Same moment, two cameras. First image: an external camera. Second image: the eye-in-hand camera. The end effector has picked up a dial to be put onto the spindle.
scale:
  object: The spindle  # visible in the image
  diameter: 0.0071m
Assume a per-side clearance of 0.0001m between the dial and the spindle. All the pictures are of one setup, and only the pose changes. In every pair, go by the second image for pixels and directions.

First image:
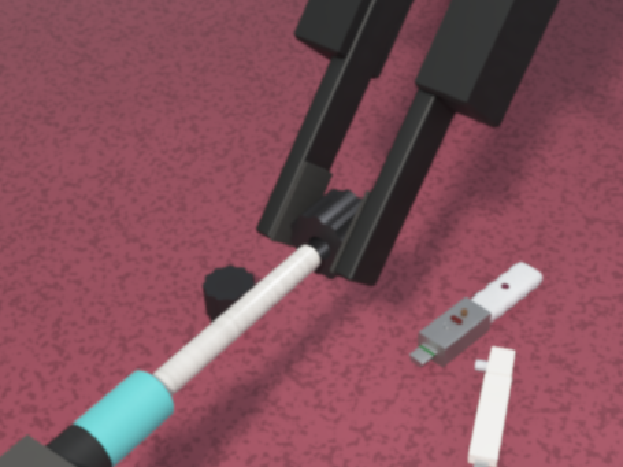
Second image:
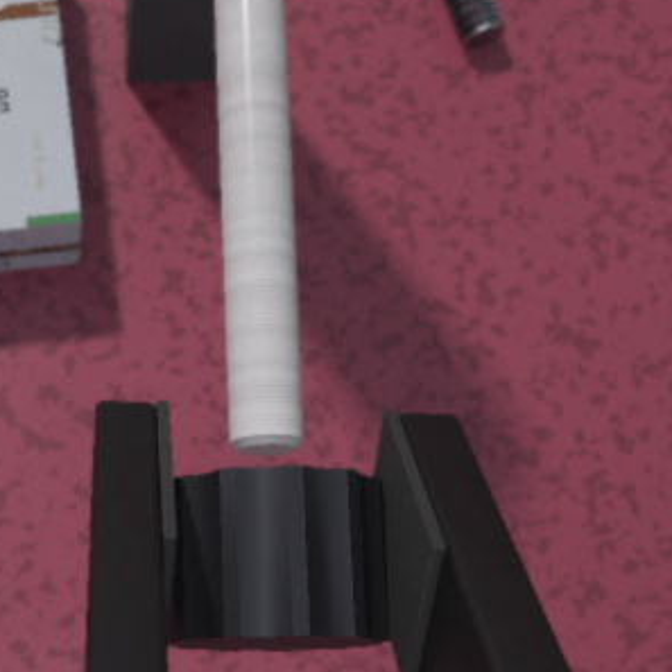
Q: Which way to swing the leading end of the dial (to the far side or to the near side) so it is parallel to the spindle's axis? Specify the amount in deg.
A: 0°
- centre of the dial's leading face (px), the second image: [268, 486]
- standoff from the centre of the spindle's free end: 3.6 mm

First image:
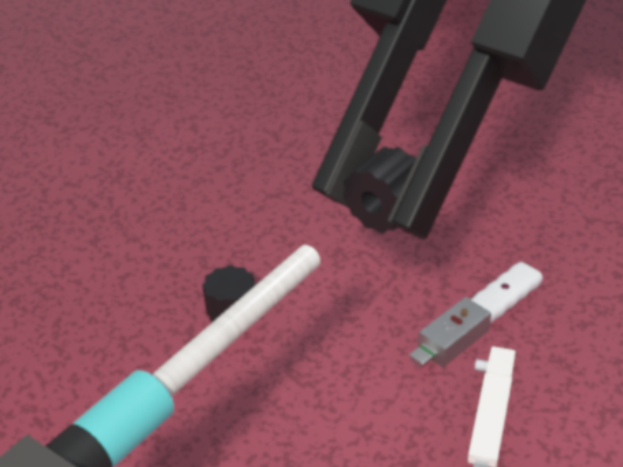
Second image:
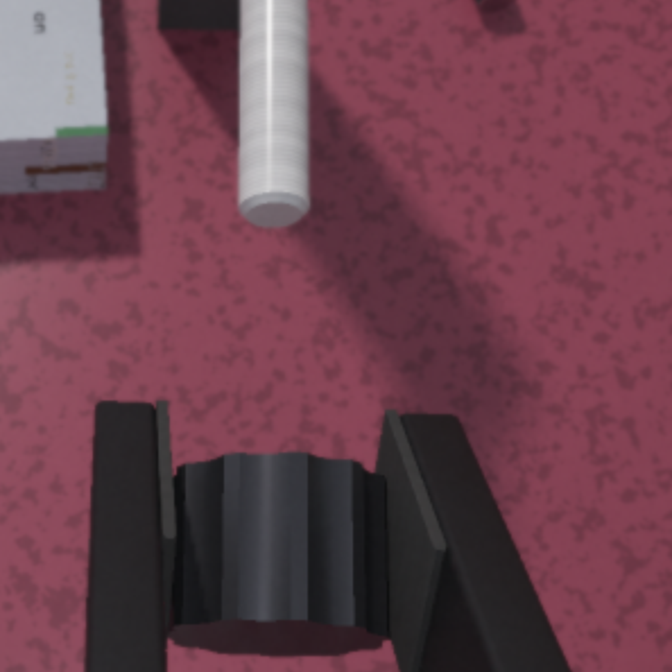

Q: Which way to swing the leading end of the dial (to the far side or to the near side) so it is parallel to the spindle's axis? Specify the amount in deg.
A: 0°
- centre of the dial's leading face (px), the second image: [273, 483]
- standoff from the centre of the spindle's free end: 28.5 mm

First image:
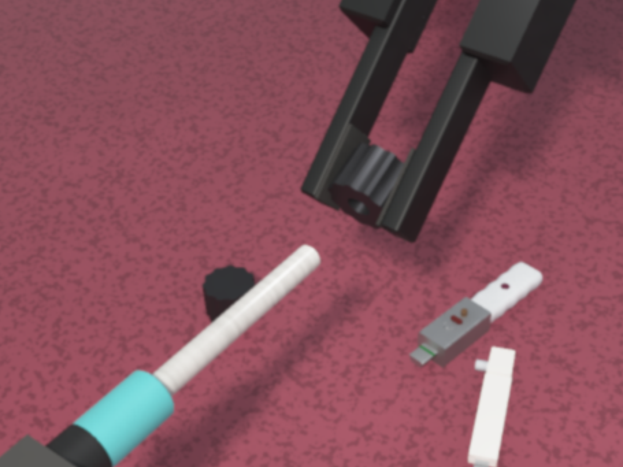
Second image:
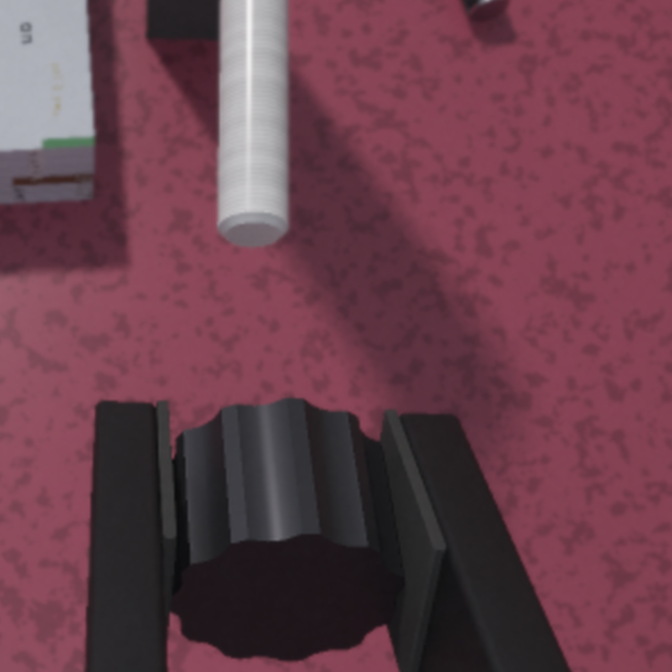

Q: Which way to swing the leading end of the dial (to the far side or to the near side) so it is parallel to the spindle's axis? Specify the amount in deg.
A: 22° to the near side
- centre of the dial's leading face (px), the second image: [271, 469]
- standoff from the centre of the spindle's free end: 24.7 mm

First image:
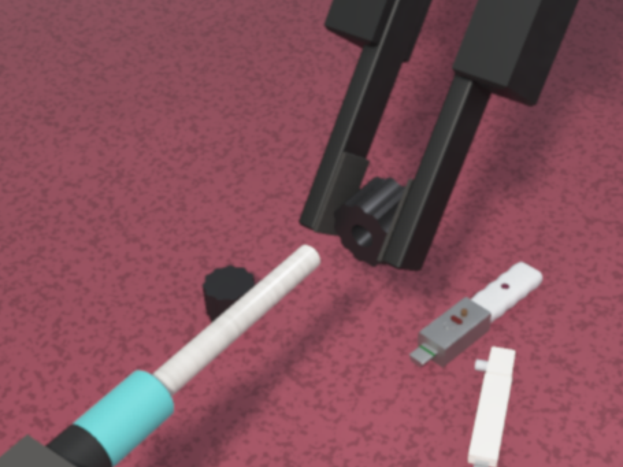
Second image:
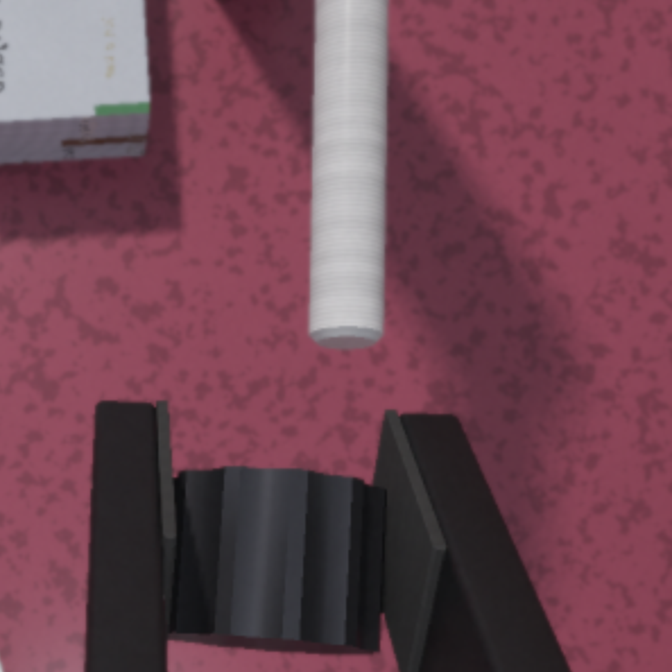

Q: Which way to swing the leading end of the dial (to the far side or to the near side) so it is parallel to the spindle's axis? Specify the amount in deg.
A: 3° to the near side
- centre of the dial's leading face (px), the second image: [274, 487]
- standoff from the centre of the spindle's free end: 14.5 mm
